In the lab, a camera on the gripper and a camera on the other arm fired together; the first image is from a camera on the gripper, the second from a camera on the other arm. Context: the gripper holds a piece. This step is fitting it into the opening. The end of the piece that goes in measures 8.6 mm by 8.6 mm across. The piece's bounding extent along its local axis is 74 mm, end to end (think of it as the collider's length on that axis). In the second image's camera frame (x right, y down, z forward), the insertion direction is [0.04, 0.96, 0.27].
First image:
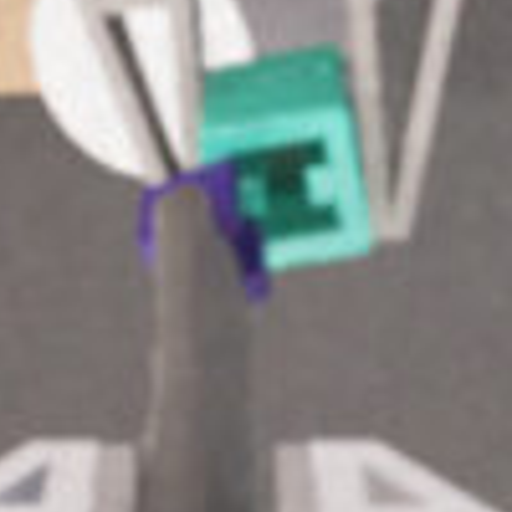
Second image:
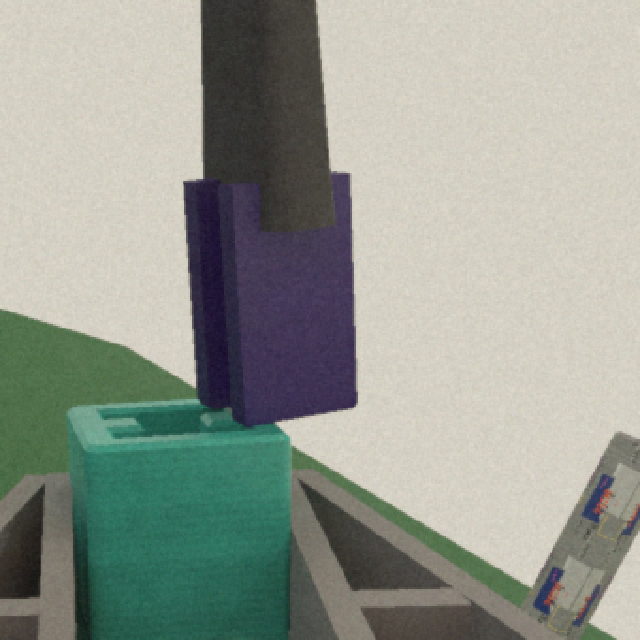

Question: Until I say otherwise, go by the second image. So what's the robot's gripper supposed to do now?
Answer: Swing the piece's tail end 3 degrees to the right and 2 degrees away from the viewer, pivoting on its tip. Turn it 12 degrees clockwise, as seen from its tail end. Shift the piece 7.4 mm to the left and 1.7 mm toward the viewer. Then push it straight in.
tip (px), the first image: (204,210)
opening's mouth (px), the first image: (284,193)
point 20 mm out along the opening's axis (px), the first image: (283,274)
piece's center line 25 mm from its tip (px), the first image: (204,307)
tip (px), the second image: (275,406)
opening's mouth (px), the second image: (172,419)
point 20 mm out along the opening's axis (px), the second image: (166,131)
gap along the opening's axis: 0.5 mm
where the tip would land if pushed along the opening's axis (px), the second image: (275,412)
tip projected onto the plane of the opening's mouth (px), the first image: (205,209)
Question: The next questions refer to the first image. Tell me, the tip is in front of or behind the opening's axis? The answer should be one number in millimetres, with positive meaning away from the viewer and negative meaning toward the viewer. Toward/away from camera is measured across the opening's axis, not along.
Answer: 2.2
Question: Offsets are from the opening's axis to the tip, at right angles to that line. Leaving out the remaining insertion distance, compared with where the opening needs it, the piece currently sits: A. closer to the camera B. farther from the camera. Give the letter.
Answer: B
